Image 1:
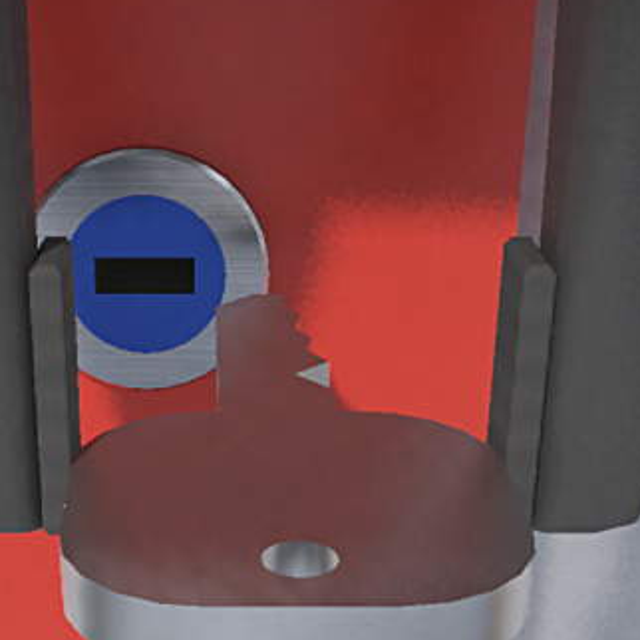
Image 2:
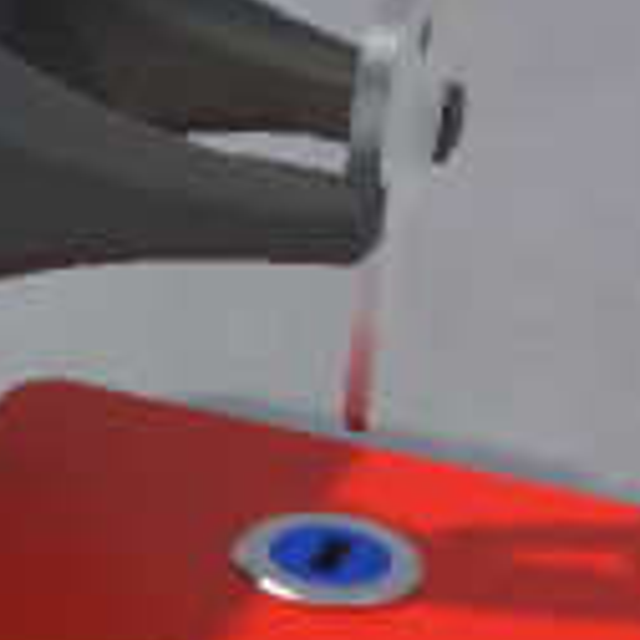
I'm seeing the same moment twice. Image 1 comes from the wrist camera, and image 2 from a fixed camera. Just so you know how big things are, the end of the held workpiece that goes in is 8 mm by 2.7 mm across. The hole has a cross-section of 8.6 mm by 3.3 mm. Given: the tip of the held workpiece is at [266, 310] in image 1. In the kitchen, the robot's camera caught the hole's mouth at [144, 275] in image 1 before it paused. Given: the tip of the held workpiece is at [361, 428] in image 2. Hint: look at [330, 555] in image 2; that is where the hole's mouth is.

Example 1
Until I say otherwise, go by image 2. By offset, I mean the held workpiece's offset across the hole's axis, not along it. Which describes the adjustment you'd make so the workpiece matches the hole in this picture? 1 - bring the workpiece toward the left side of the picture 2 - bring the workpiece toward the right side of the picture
1

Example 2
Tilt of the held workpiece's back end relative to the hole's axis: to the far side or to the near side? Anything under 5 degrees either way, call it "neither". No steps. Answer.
neither

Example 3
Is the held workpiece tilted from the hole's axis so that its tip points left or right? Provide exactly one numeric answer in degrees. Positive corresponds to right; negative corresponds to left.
0

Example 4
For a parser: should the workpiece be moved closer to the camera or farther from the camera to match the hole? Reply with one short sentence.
It should be moved closer to the camera.

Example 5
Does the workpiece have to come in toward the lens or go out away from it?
in

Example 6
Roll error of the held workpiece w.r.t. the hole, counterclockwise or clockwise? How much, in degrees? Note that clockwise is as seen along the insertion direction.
0 degrees
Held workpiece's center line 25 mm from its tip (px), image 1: [280, 434]
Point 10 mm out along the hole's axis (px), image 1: [139, 312]
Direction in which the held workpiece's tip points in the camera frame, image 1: [-0.01, -0.46, 0.89]
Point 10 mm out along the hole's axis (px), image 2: [339, 475]
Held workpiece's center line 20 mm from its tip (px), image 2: [381, 262]
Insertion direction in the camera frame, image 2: [-0.10, 0.83, 0.55]
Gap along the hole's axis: 11.3 mm
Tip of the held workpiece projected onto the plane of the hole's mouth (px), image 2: [351, 517]
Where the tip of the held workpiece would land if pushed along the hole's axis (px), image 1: [262, 269]
